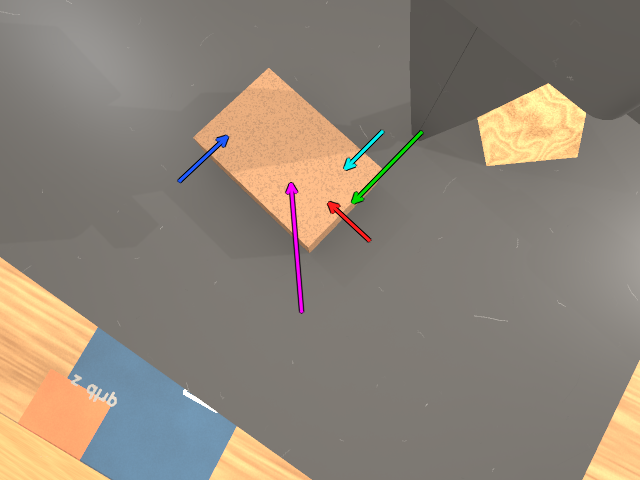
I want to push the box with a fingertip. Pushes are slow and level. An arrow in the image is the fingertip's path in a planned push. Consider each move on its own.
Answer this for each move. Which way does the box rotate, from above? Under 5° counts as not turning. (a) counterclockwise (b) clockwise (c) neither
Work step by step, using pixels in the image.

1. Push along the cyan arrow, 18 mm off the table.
Center of mass: (289, 161)
Path: (382, 131) to (345, 168)
Looking along the push, its line passes 27 mm left of the center of mass.
Pushing on the left turns it clockwise.
Answer: b

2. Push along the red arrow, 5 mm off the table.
Center of mass: (289, 161)
Path: (369, 240) to (329, 203)
Looking along the push, its line passes 1 mm left of the center of mass.
That leaves almost no lever to turn it.
Answer: c
